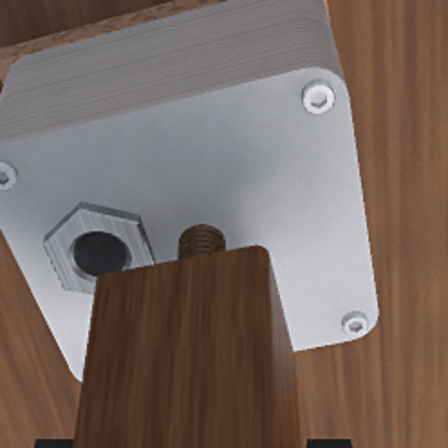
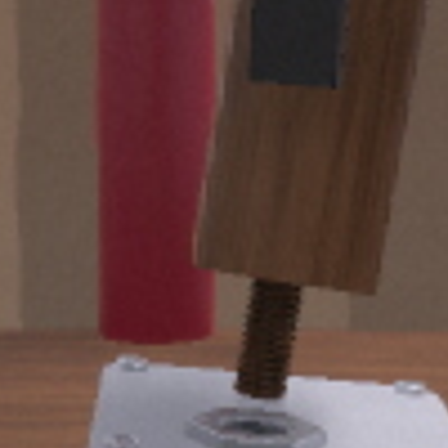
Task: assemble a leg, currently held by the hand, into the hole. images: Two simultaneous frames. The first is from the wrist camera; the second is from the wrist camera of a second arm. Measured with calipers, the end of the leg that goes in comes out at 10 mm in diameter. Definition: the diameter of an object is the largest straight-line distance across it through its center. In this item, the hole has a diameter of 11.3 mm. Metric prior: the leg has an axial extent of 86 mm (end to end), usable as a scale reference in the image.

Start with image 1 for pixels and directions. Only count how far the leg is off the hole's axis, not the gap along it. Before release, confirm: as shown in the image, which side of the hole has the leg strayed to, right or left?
Right

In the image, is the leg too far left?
No

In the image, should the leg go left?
Yes

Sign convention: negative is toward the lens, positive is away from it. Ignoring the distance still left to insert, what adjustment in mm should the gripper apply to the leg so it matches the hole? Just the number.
6.0

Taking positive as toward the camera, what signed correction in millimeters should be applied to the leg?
-6.0 mm

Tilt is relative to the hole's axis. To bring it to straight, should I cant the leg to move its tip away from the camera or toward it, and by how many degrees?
Tip away from the camera, 4.3°

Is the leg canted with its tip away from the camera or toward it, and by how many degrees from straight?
Tip toward the camera, 4.3°
